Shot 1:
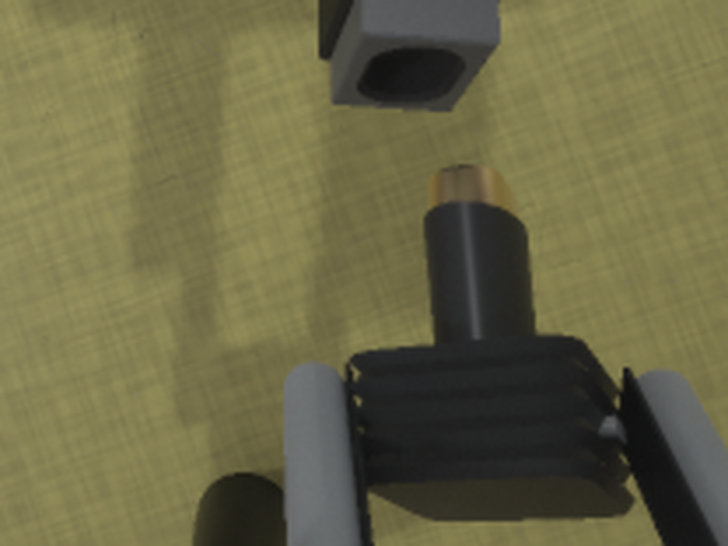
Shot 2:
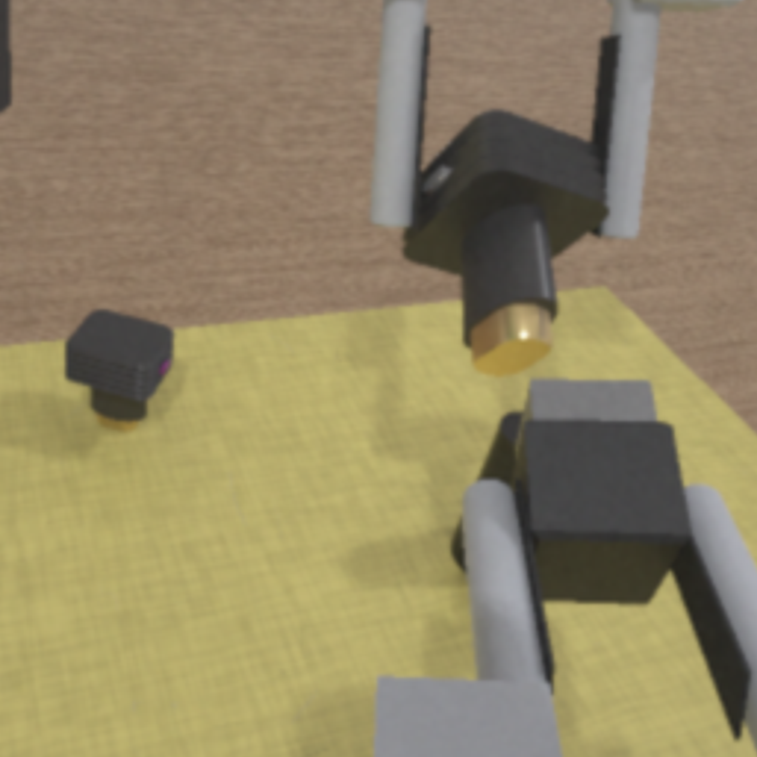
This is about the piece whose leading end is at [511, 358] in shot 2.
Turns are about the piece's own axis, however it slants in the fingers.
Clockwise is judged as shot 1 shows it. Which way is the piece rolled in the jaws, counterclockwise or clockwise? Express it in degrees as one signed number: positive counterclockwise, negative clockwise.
24
